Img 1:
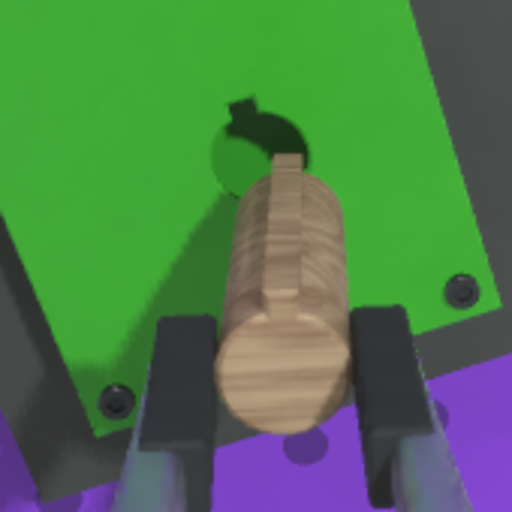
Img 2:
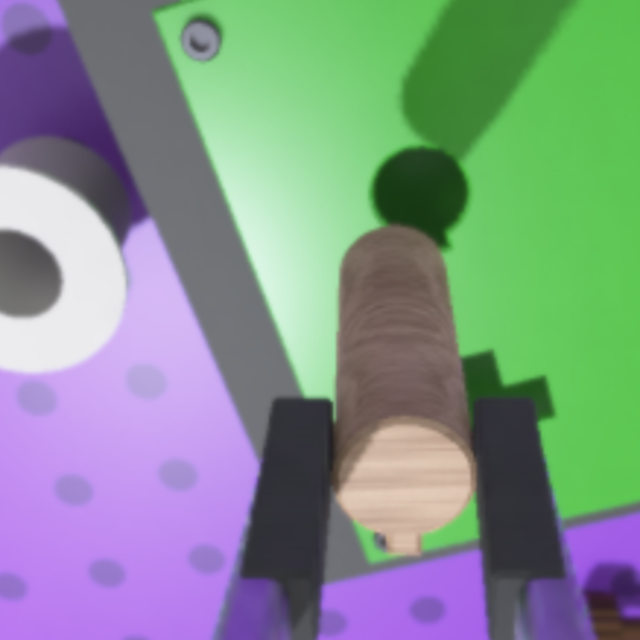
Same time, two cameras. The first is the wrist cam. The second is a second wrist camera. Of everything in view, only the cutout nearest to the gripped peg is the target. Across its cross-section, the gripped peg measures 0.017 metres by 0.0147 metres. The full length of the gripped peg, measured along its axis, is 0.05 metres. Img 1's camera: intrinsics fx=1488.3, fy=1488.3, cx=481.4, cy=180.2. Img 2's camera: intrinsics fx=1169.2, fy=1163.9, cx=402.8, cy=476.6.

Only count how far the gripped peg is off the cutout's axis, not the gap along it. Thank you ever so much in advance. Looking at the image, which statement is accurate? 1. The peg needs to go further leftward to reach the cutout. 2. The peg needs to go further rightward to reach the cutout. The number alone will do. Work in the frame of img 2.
2
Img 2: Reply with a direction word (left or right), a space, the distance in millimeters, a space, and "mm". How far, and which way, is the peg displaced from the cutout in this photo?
left 4.1 mm
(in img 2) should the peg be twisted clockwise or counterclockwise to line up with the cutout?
counterclockwise
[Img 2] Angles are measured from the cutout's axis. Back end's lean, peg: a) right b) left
a
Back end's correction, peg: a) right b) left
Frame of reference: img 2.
b
